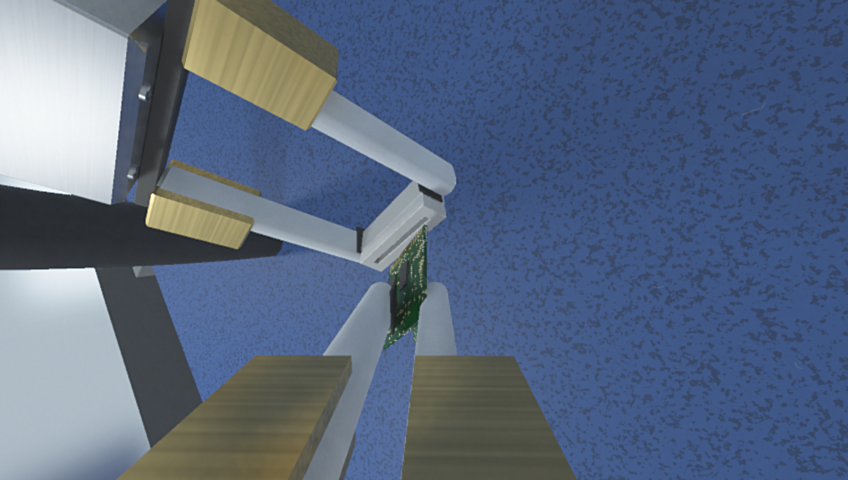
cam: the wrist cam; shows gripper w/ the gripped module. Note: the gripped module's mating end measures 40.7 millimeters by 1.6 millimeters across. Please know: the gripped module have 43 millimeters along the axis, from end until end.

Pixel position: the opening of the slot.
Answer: (399, 242)
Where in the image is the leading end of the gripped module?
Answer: (406, 248)
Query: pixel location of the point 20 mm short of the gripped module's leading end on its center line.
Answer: (404, 285)
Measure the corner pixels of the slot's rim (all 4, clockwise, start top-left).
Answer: (374, 262), (425, 217), (429, 219), (378, 263)
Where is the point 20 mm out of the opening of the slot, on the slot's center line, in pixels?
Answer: (399, 276)
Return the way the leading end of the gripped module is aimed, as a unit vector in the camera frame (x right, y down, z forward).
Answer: [0.01, -0.80, 0.59]
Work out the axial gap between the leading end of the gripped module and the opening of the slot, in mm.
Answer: 3.8
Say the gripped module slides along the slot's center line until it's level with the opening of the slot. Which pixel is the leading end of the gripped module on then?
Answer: (406, 242)
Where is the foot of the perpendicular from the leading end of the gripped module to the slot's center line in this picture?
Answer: (399, 248)
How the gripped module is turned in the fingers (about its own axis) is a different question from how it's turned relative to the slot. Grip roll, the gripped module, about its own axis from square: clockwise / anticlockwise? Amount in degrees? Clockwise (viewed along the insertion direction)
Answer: 28.2° clockwise
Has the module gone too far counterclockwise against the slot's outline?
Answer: Yes
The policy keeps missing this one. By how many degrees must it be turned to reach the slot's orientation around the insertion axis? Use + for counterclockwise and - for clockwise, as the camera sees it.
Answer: -13.2°
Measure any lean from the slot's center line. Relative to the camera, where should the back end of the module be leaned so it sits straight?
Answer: Toward the camera
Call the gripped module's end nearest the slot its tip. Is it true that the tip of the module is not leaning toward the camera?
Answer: No
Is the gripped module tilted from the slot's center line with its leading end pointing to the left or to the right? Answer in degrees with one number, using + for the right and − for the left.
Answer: 3.2
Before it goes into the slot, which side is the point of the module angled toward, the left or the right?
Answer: It's angled toward the right.
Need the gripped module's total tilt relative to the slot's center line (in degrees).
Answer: 5.6
